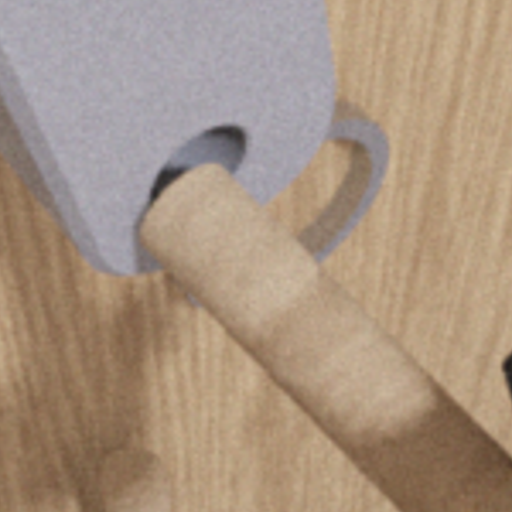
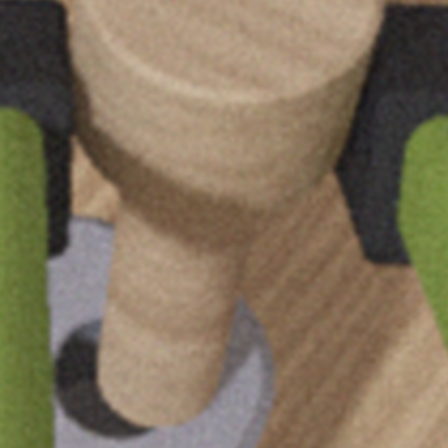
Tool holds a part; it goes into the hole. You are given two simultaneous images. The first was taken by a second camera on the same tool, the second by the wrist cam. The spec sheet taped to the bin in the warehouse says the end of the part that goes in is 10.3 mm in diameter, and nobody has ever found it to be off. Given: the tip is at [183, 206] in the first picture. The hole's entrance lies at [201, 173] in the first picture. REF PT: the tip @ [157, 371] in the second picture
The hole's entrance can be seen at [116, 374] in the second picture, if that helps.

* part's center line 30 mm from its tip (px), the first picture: [406, 434]
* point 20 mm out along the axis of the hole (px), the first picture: [333, 327]
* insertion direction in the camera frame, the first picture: [-0.60, -0.73, 0.34]
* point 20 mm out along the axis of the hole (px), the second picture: [144, 283]
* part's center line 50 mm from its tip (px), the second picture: [223, 16]
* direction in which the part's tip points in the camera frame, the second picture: [-0.01, 0.60, 0.80]
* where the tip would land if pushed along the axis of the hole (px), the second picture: [156, 374]
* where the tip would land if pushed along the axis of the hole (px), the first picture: [178, 201]
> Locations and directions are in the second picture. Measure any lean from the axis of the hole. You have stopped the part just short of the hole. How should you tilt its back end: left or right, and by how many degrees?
Right, 4°
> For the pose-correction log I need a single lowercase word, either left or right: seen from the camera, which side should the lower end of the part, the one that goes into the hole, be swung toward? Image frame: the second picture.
left
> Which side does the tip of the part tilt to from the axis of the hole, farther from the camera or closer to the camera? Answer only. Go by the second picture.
closer
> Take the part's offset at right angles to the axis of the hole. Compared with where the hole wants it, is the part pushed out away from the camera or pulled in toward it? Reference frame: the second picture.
Pushed out
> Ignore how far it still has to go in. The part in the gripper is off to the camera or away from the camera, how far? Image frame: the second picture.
Away from the camera, 1 mm.
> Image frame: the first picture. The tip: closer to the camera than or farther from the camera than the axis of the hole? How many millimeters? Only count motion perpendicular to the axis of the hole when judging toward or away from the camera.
farther, 1 mm
